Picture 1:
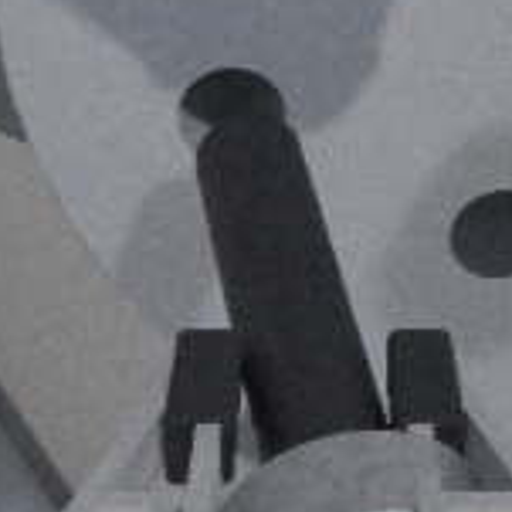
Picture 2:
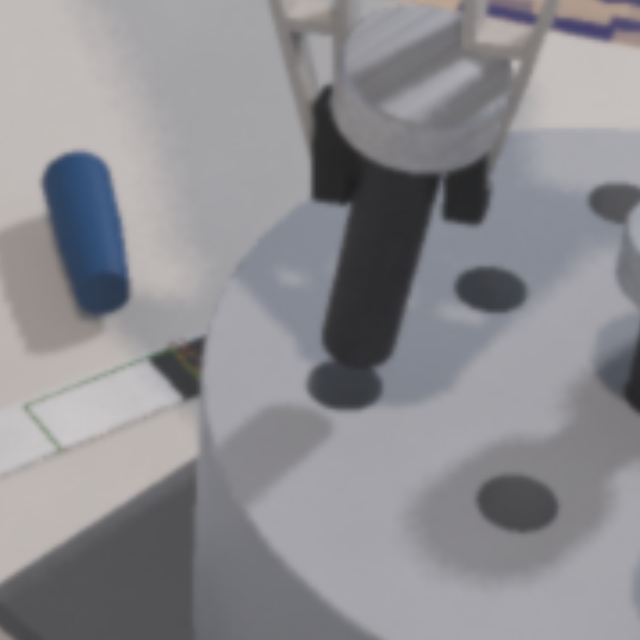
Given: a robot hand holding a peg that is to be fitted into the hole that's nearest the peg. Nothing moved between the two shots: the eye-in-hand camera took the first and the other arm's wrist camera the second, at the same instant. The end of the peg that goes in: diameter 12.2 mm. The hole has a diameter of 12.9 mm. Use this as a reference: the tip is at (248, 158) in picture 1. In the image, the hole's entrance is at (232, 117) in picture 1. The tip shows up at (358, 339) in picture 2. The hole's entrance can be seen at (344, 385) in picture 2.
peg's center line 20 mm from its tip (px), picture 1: (279, 275)
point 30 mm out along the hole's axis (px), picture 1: (241, 249)
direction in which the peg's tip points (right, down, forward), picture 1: [-0.19, -0.62, 0.76]
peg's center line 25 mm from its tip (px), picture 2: (383, 239)
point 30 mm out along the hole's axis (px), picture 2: (359, 242)
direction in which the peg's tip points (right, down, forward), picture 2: [-0.08, 0.55, 0.83]
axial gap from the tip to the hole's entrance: 10.4 mm
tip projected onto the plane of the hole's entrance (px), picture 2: (353, 387)
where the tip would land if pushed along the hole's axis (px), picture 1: (244, 116)
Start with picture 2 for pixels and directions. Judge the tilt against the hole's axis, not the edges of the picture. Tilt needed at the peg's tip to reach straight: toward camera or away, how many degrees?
Toward, 11°
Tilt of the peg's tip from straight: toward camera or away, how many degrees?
Away, 11°
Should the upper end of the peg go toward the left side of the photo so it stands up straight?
Yes
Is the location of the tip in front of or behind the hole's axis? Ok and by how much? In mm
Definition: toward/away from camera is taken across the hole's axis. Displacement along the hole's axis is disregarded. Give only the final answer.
in front, 0.3 mm
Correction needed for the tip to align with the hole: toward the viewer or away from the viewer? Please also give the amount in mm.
away, 0.3 mm
